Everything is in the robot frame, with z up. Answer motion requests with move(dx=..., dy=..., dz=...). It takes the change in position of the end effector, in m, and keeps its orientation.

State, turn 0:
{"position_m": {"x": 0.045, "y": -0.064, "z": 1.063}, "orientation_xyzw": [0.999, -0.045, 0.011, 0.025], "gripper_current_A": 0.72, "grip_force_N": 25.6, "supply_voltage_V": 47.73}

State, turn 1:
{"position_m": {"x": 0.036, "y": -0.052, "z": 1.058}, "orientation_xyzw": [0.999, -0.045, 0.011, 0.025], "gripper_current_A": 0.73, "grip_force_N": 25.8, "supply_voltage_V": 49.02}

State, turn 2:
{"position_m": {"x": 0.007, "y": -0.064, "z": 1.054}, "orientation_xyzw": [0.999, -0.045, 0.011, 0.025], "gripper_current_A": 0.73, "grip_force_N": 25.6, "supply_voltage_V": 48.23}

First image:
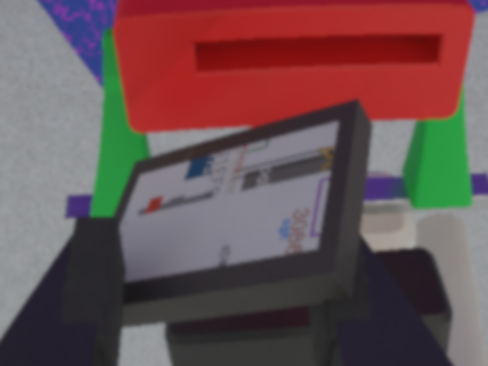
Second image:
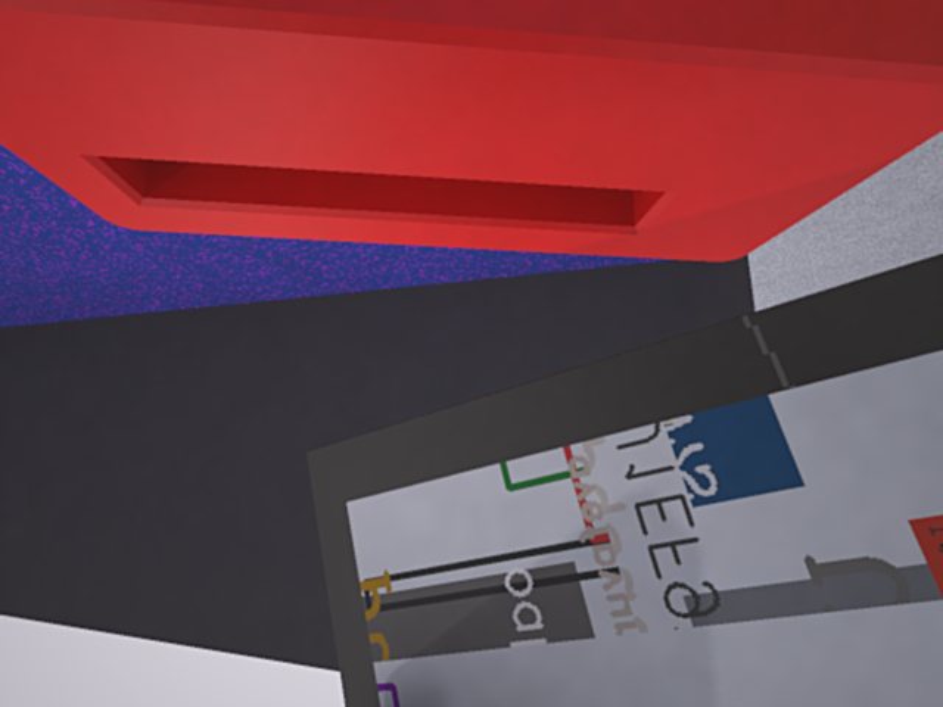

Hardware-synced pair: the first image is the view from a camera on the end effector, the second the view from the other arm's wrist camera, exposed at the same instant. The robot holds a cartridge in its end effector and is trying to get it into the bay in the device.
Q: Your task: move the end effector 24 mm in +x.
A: move(dx=0.024, dy=0.000, dz=0.000)
